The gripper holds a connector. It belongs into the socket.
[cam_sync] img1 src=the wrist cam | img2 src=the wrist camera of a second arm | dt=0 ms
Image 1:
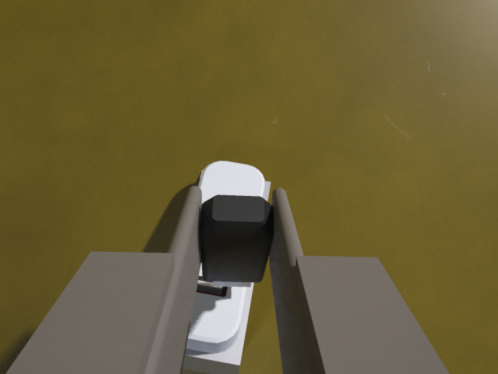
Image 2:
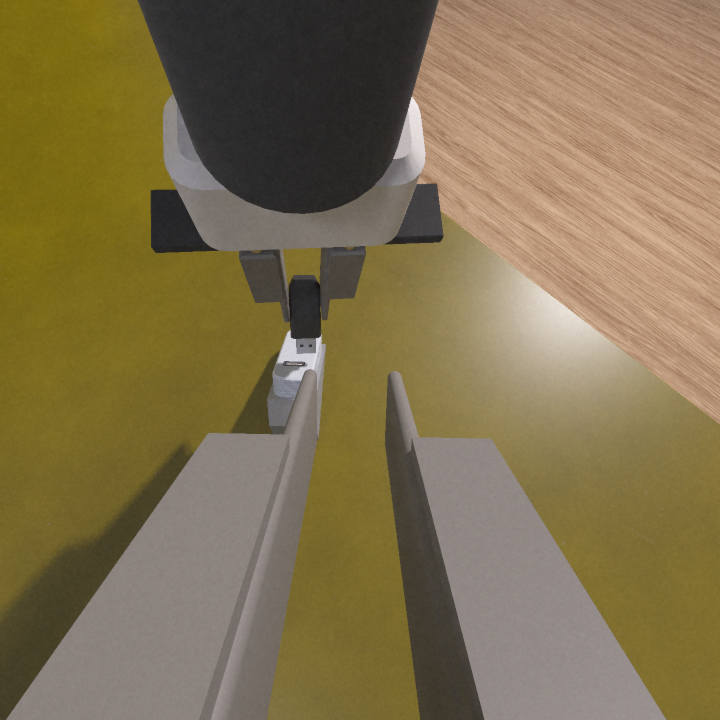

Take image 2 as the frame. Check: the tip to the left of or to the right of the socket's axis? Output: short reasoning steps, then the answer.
Tip at (306, 351), socket at (294, 363)
Gap along the axis ≈ 8.8 mm
Pushed straight in, it lands at (306, 364)
Its miss has a component of 12.6 px to the right
Scale that way ≈ 1.62 px/mm
Offset = 12.6 / 1.62 = 7.8 mm
=> right
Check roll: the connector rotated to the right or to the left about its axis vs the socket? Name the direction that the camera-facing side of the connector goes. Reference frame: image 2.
right
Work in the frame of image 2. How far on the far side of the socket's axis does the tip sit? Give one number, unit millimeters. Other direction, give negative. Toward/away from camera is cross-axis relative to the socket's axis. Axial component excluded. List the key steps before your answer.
Image 2: tip at (306, 351), socket at (294, 363)
Image 1: tip at (231, 280), socket at (207, 285)
Let g be the gap along the axis, d the offset away from image 2's camera, and s the offset to the right in image 2
s ≈ 7.8 mm
In image 2 it looks 6.9 mm out along the axis: 0.87 g + 0.49 d - 0.01 s = 6.9
In image 1 it looks 1.5 mm out along the axis: 0.37 g + 0.93 d - 0.07 s = 1.5
Solving: g = 8.7 mm, d = -1.3 mm
=> -1.3
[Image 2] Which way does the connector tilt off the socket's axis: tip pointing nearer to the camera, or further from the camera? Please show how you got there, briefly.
If it were straight, the connector would be seen about 62° from end-on
It's seen about 59° from end-on
Its tail end leans 62 - 59 = 3° nearer to the camera, so its tip points further from the camera
=> further
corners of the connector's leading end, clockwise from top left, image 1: (213, 272), (250, 273), (250, 287), (212, 286)
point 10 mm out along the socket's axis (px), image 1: (207, 273)
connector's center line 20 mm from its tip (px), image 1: (234, 255)
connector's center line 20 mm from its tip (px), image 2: (305, 322)
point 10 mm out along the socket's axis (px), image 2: (293, 349)
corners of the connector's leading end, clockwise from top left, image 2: (296, 350), (315, 349), (316, 353), (296, 354)
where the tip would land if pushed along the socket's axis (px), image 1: (230, 290)
